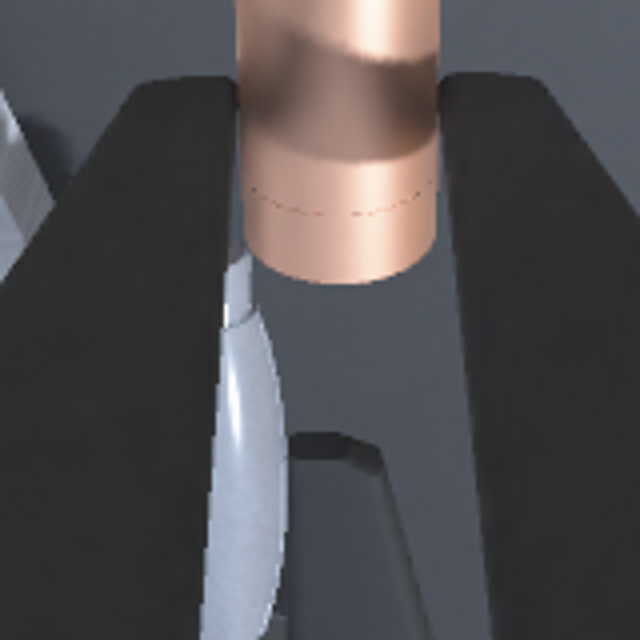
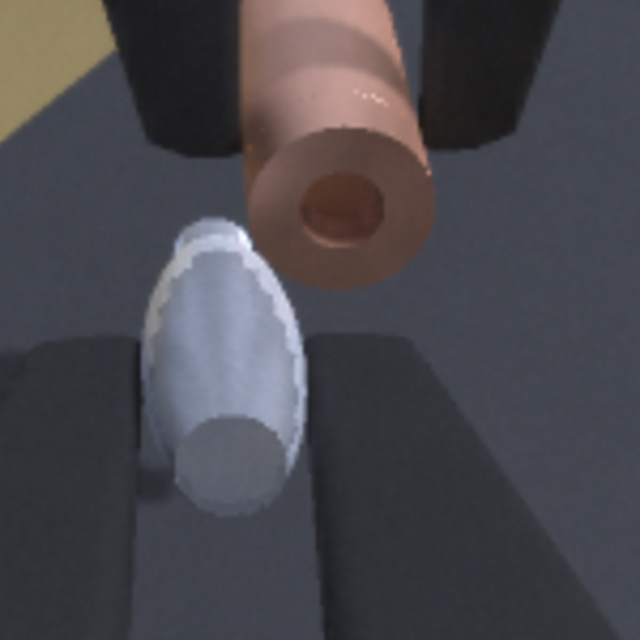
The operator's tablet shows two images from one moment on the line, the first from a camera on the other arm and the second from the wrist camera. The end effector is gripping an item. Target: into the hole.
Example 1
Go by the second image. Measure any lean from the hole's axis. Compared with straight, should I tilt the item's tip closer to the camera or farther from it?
Closer to the camera.
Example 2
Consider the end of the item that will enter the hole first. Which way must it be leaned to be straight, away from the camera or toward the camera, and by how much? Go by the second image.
Toward the camera, 9.0°
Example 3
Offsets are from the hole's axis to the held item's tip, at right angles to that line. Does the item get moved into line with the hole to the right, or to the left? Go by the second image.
right
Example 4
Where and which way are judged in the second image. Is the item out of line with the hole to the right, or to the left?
left
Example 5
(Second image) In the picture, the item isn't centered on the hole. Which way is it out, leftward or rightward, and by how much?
Leftward, 11.0 mm
